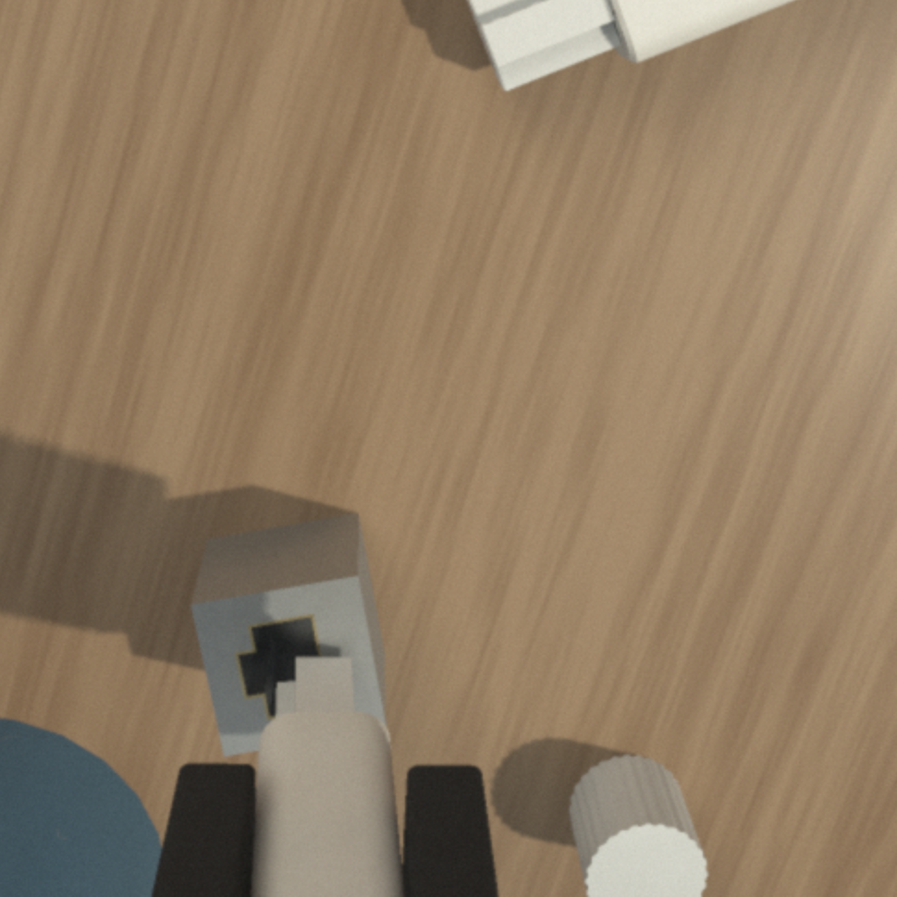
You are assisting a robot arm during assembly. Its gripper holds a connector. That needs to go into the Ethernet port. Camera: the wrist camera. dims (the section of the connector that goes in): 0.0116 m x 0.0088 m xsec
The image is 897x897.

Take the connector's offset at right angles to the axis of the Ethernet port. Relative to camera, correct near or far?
Near

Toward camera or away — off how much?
3.2 mm away from the camera.

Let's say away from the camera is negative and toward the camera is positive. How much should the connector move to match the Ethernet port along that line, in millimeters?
+3.2 mm

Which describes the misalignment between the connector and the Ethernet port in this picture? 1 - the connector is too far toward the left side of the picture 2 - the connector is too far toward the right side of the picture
2

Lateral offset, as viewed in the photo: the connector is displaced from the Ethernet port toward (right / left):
Right

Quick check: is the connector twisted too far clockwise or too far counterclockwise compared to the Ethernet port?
clockwise

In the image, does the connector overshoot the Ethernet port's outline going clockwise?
Yes.

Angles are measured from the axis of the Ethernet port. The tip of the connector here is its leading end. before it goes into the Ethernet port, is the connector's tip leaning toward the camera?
yes

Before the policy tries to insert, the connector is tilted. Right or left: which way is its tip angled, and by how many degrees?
Left, 2 degrees

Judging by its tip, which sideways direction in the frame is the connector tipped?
Left

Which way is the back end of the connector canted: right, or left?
It's canted right.
